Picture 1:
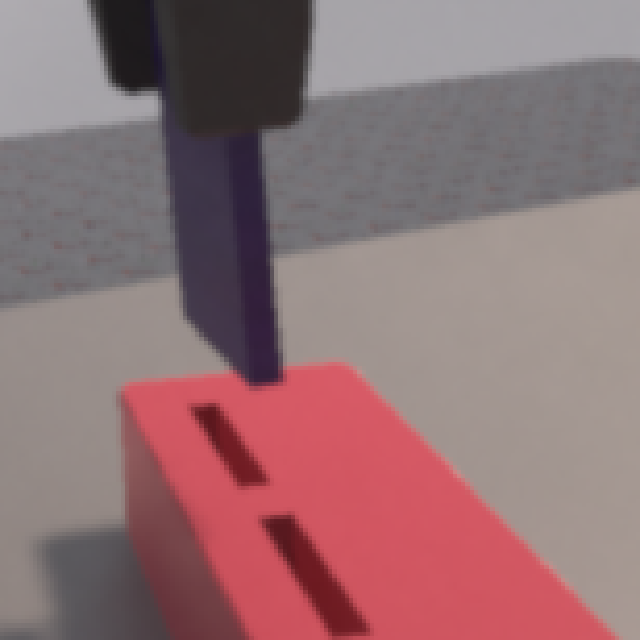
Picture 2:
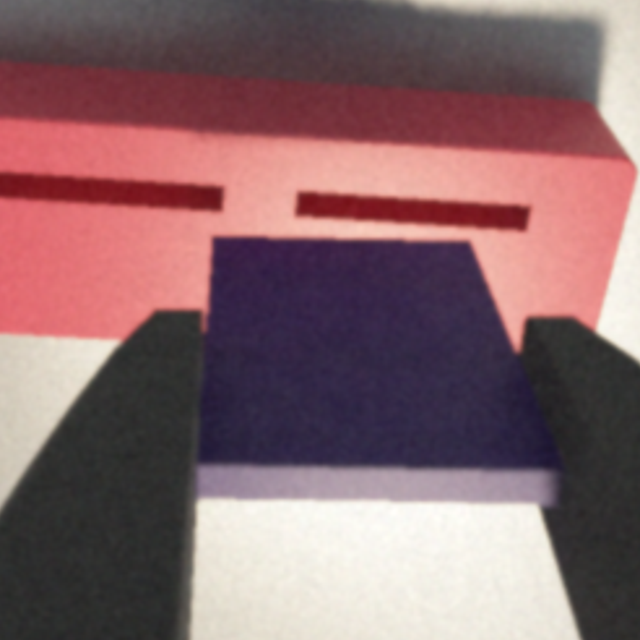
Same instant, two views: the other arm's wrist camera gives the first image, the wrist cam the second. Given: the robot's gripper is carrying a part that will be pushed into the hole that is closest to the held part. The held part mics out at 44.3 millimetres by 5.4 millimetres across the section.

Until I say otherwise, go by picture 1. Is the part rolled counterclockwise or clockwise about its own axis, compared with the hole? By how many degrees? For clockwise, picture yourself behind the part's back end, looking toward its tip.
3° counterclockwise

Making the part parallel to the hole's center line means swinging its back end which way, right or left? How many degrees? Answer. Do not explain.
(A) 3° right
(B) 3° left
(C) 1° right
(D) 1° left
A

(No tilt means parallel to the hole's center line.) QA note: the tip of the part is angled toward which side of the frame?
Right

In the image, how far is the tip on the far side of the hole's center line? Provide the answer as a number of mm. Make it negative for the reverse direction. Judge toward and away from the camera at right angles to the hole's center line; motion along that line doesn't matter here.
-15

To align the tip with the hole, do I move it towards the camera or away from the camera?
away
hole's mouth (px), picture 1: [227, 442]
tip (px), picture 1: [230, 348]
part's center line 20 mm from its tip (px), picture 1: [218, 229]
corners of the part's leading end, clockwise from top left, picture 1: [182, 318], [212, 313], [284, 384], [250, 390]
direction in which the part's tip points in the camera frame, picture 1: [0.09, 0.96, 0.26]
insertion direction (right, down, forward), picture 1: [0.03, 0.97, 0.24]
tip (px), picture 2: [340, 251]
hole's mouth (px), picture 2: [412, 211]
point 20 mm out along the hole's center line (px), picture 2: [426, 262]
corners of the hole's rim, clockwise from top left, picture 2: [296, 189], [532, 205], [526, 232], [293, 217]
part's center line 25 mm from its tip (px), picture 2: [351, 318]
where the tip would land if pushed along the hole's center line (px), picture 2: [332, 197]
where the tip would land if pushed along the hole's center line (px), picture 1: [235, 473]
